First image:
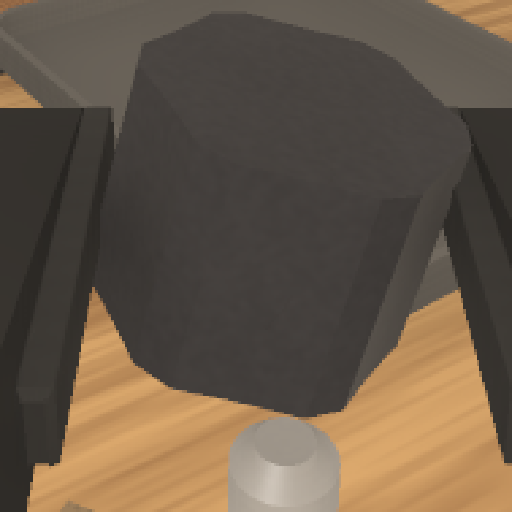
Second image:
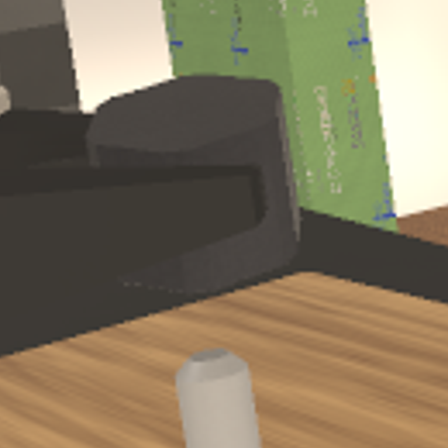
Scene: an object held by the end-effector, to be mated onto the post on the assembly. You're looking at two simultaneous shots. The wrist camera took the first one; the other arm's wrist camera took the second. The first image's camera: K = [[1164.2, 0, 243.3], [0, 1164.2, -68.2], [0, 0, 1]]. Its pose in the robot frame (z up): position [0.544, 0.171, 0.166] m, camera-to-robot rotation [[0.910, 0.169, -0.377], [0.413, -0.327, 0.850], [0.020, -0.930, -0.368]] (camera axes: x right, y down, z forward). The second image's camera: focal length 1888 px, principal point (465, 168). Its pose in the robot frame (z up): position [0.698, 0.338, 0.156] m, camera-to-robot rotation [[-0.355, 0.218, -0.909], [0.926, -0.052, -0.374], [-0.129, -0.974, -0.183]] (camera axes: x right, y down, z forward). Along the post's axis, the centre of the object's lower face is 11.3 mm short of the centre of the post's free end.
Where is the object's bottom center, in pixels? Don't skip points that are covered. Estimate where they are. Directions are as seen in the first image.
(241, 299)
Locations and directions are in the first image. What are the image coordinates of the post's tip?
(285, 441)
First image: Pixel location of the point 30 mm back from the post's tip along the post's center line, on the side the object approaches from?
(301, 73)
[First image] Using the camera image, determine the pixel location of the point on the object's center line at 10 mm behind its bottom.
(279, 180)
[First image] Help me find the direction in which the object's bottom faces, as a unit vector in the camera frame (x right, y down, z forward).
[-0.25, 0.90, 0.35]
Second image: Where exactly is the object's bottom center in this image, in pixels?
(208, 248)
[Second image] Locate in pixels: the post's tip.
(208, 354)
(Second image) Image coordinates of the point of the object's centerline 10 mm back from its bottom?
(194, 167)
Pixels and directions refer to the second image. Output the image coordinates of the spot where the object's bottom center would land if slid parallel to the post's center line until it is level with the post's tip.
(224, 344)
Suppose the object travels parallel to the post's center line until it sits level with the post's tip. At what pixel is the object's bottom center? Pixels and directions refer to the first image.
(238, 424)
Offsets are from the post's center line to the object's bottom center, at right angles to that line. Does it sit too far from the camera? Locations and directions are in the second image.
Yes.
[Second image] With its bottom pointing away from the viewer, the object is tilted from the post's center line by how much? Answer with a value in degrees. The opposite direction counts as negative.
+13.3
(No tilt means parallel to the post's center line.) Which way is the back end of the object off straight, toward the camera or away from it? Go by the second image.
Toward the camera, by 13.3°.
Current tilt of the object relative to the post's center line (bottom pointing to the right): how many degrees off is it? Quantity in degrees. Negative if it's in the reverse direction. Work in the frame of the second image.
+0.8
